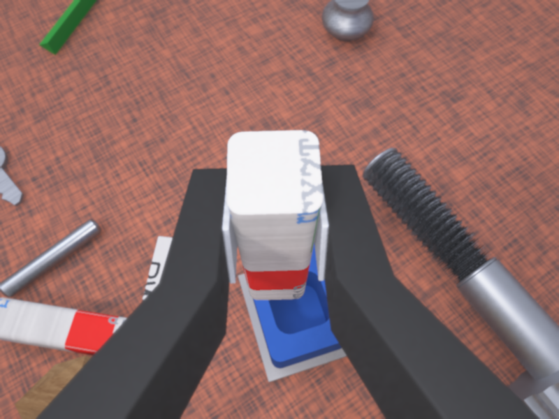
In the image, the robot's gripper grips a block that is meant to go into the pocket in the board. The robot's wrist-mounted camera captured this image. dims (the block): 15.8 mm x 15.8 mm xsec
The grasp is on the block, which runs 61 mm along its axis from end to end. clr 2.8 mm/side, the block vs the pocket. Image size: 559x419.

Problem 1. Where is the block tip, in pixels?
(276, 272)
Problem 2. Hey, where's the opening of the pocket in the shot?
(298, 301)
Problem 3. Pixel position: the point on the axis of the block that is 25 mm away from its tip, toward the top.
(275, 243)
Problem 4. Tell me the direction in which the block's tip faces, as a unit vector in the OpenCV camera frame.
[0.00, 0.39, 0.92]
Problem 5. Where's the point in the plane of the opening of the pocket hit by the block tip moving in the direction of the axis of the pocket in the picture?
(277, 306)
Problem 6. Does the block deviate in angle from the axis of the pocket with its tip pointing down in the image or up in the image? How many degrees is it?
0°
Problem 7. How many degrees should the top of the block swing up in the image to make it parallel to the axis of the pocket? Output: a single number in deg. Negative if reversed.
0
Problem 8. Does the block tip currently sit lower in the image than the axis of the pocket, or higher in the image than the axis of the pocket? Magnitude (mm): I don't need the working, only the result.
1.8 mm lower
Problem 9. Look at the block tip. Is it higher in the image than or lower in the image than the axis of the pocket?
Lower
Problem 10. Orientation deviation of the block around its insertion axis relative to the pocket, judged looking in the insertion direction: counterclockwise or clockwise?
clockwise
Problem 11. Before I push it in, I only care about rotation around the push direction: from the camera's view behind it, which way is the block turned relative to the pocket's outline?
Clockwise
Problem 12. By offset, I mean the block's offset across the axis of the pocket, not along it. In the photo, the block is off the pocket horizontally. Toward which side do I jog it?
The right side
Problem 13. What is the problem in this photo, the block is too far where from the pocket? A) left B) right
A
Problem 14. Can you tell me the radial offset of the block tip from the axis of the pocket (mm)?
8.2
